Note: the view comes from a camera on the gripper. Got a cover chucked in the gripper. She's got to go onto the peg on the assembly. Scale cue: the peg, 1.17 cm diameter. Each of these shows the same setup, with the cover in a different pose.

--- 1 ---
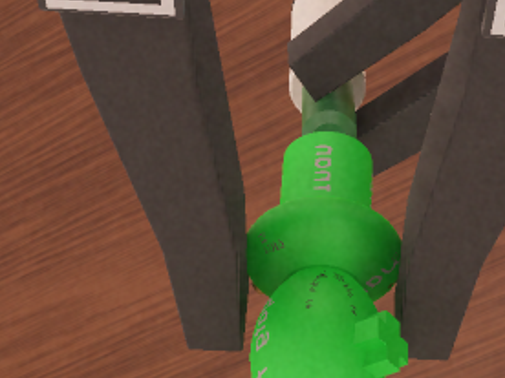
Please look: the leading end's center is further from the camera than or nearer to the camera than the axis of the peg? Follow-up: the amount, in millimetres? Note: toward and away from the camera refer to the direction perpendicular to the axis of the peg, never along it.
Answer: 4.0 mm nearer
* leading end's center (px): (328, 161)
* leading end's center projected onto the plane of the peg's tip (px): (326, 122)

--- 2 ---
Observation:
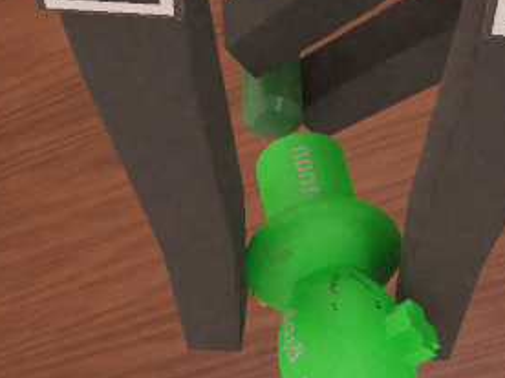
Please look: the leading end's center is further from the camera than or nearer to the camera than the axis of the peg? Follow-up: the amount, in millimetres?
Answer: 2.8 mm further
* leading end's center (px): (300, 162)
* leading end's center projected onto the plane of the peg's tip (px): (298, 134)

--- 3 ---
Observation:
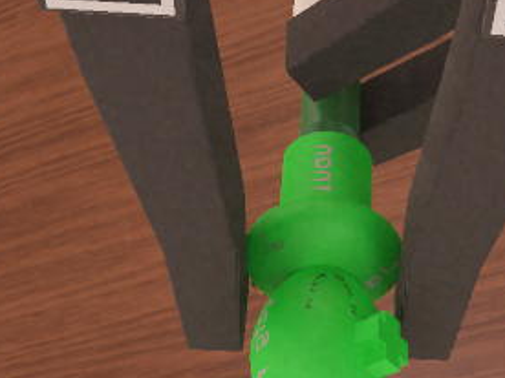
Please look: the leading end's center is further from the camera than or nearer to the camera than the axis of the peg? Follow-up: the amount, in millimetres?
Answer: 0.0 mm
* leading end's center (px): (328, 161)
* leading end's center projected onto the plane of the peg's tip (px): (328, 149)

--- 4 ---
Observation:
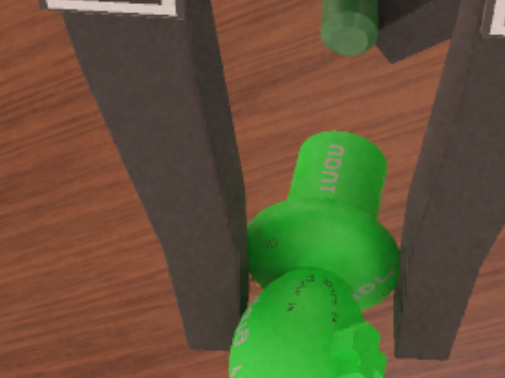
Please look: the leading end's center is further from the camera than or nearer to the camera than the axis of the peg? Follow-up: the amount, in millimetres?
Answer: 3.8 mm further
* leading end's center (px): (343, 160)
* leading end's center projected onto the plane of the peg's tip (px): (347, 55)

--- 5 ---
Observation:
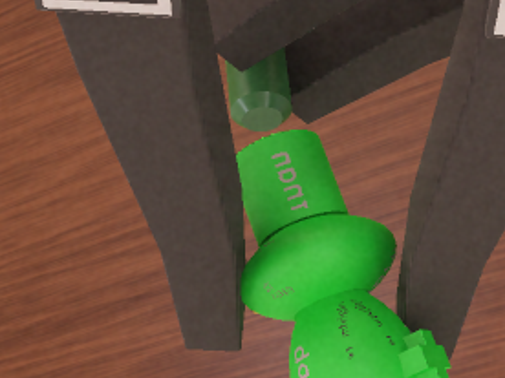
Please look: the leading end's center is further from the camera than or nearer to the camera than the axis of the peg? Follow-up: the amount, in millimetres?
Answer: 3.6 mm nearer
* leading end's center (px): (274, 152)
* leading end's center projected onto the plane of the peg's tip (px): (269, 107)

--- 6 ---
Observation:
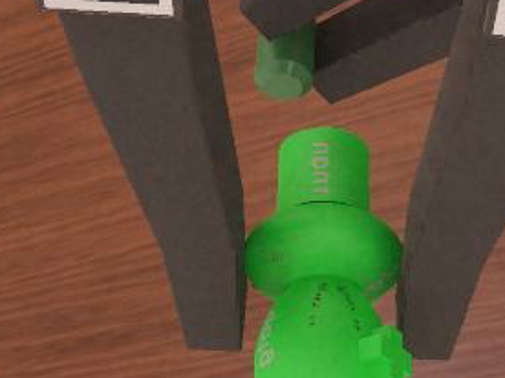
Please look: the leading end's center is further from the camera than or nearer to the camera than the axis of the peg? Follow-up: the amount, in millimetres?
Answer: 3.5 mm nearer
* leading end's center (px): (324, 153)
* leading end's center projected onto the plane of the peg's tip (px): (327, 79)

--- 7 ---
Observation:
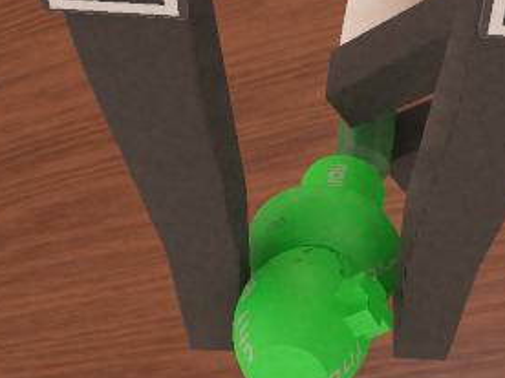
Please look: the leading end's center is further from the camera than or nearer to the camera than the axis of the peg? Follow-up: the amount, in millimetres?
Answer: 1.6 mm nearer
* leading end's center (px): (343, 192)
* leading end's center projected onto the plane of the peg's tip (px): (347, 166)

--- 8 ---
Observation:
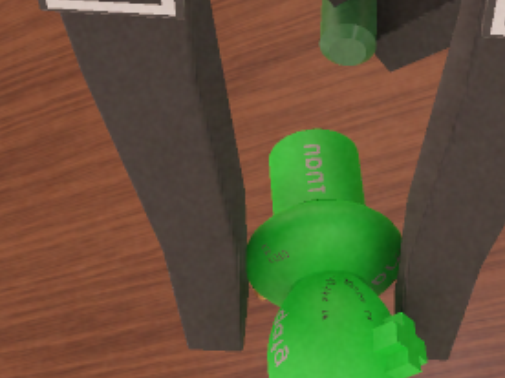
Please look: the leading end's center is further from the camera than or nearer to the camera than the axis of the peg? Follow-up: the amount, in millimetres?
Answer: 0.6 mm further
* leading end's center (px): (313, 157)
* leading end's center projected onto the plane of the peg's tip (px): (319, 52)
